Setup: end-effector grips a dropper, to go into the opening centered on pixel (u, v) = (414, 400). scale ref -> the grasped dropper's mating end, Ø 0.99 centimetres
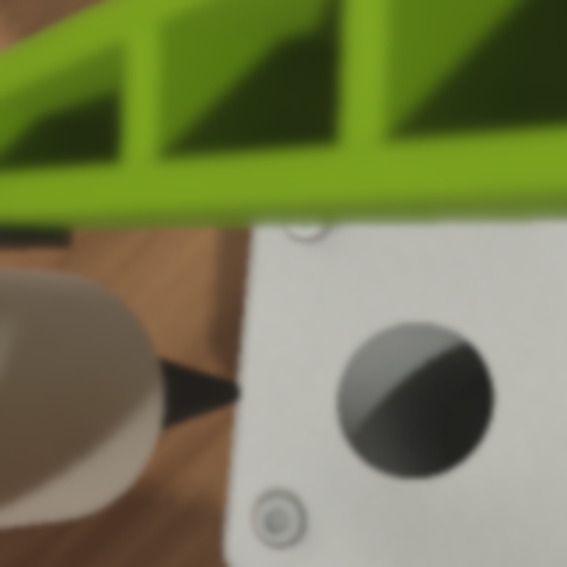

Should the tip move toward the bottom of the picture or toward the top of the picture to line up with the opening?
Up
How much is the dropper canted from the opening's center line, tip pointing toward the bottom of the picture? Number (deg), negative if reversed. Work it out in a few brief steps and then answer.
Tip at (230, 392)
30 mm back along its center line: (75, 395)
If it were straight, that would be at (86, 350)
The difference has a component of 47.0 px toward the bottom of the picture
At about 13.88 px/mm, that's 47.0 / 13.88 = 3.4 mm
Its tail end leans asin(3.4 / 30) = 7° that way, so its tip points toward the top of the picture
=> -7
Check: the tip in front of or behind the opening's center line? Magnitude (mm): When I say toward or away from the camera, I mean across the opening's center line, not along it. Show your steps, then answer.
Tip at (230, 392), opening at (414, 400)
Gap along the axis ≈ 11.2 mm
Pushed straight in, it lands at (275, 405)
Its miss has a component of 129.5 px away from the viewer
Scale that way ≈ 11.39 px/mm
Offset = 129.5 / 11.39 = 11.4 mm
=> 11.4 mm behind
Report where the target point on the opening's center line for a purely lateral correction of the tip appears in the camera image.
(374, 386)
